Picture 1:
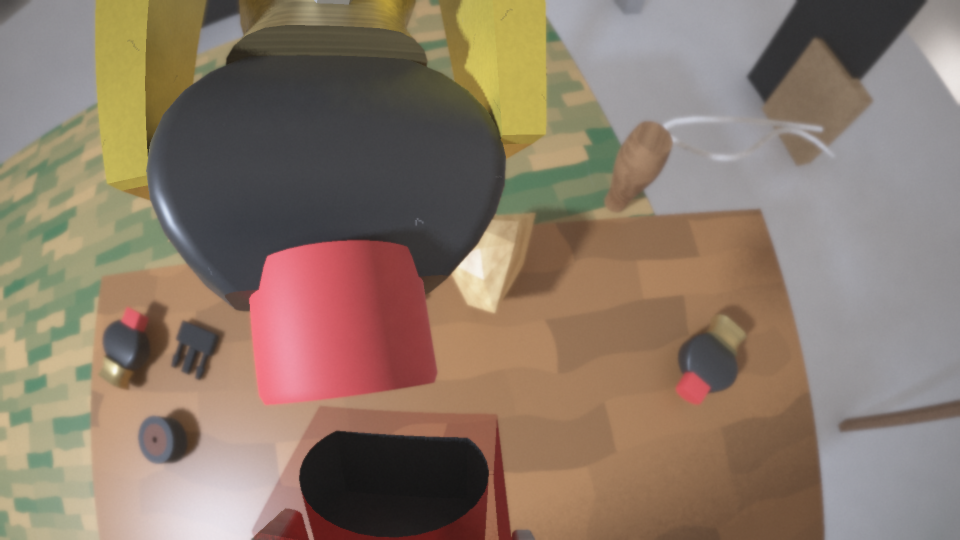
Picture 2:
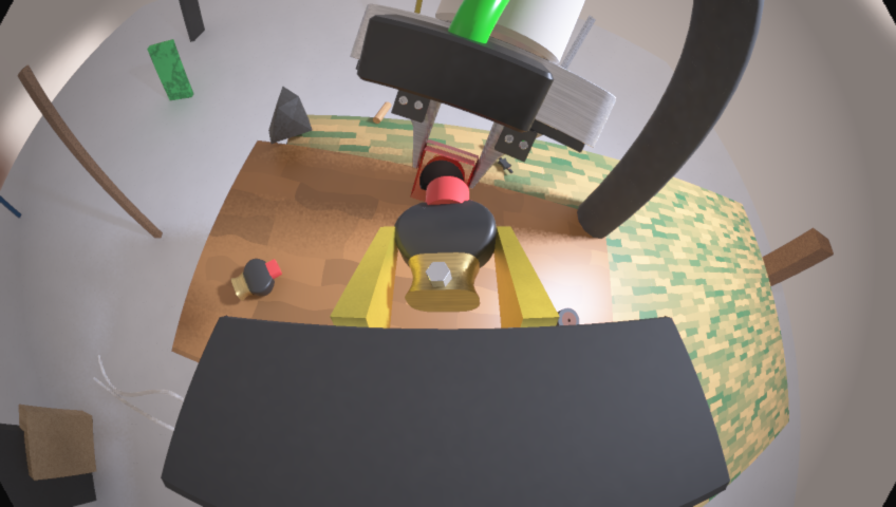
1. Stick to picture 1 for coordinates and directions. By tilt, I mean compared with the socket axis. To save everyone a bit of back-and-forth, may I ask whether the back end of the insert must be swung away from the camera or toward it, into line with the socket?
Toward
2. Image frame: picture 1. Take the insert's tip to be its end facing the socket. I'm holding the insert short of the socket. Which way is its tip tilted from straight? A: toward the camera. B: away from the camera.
A
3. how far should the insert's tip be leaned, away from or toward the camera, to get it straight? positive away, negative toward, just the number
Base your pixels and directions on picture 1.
+28°
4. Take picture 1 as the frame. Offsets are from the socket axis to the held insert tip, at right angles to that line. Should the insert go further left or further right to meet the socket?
right
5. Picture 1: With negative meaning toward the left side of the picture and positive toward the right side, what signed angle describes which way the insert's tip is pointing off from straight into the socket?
+4°
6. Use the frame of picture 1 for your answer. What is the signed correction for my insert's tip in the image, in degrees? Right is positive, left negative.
-4°
